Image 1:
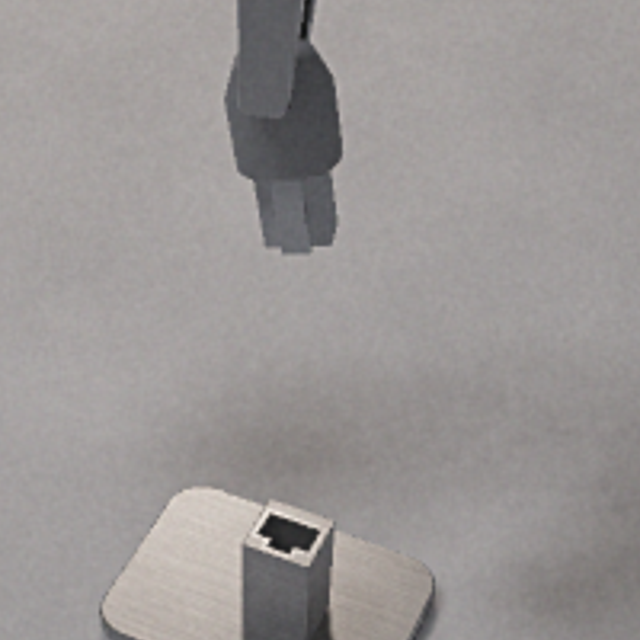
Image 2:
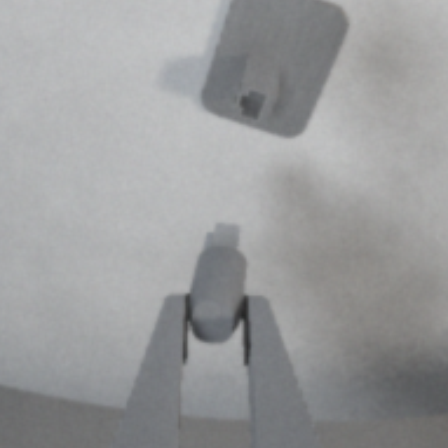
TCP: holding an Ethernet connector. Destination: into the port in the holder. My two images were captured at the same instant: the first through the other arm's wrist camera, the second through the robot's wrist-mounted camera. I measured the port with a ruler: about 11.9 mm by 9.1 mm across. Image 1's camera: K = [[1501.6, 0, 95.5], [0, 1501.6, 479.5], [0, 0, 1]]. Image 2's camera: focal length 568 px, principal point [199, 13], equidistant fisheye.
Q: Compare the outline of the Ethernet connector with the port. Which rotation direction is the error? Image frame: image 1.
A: Counterclockwise

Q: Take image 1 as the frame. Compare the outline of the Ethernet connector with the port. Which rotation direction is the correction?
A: Clockwise

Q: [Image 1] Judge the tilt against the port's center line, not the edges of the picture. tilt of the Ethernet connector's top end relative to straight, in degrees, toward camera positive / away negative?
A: -3°

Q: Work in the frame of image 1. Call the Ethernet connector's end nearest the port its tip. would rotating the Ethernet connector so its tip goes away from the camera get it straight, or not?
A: yes

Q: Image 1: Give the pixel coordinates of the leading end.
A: [301, 236]

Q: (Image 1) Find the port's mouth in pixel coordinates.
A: [288, 532]

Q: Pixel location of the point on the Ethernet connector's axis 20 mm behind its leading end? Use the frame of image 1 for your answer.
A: [285, 134]

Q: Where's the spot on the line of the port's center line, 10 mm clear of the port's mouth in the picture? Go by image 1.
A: [290, 500]

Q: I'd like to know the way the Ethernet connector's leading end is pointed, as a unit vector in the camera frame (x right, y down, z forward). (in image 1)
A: [0.22, 0.73, 0.65]

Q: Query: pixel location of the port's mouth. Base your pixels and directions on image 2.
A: [253, 104]

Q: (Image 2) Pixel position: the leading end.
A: [226, 241]

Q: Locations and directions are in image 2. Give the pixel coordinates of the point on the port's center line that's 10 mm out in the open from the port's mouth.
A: [251, 117]

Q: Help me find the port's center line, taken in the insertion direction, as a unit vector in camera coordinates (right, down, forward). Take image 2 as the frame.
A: [0.17, -0.34, 0.92]

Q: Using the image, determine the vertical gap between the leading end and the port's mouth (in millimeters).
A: 76.9 mm

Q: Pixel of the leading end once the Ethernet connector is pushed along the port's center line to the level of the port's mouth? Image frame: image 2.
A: [253, 104]

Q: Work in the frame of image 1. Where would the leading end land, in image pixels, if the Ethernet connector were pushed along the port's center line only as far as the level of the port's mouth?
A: [288, 532]
